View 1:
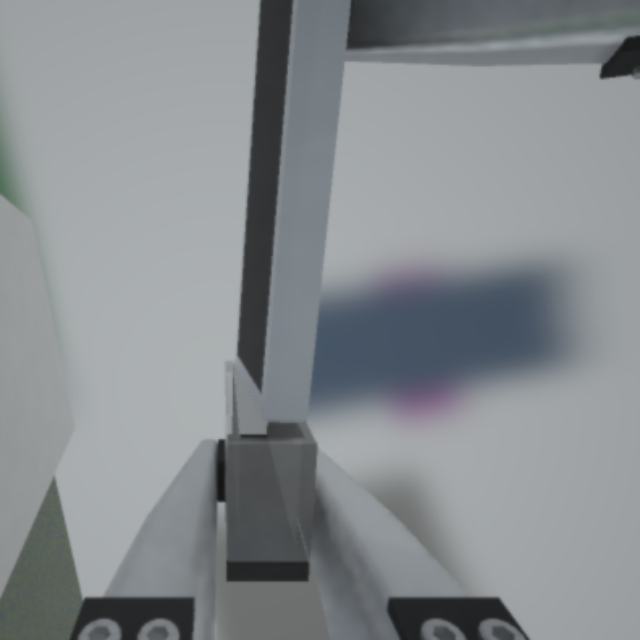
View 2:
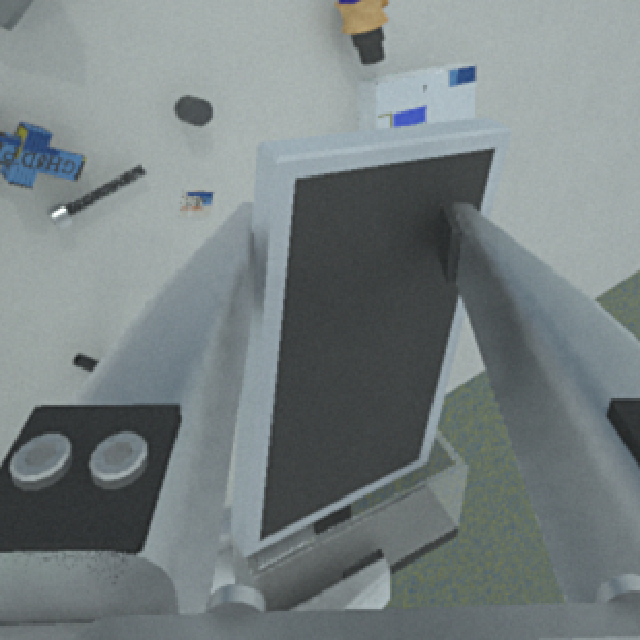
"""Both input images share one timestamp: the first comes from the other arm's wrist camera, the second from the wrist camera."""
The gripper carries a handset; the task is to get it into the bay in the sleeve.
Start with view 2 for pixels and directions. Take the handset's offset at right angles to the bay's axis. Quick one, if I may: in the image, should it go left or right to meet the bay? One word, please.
right
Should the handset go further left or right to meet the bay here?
right
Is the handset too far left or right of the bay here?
left
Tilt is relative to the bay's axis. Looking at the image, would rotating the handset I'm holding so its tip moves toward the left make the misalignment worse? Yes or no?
Yes
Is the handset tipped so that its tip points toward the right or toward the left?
Its tip points toward the left.
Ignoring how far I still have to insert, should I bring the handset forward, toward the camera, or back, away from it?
I should bring it back.
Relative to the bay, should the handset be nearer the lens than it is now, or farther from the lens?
Farther
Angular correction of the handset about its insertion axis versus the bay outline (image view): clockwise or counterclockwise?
clockwise
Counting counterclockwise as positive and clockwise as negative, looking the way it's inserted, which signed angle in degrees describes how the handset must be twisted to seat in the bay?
-3°
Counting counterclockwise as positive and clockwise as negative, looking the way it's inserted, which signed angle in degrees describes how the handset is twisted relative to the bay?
3°
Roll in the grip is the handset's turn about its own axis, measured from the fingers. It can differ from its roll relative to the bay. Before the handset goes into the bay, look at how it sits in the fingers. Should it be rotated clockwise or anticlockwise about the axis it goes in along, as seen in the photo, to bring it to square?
It should be rotated clockwise.
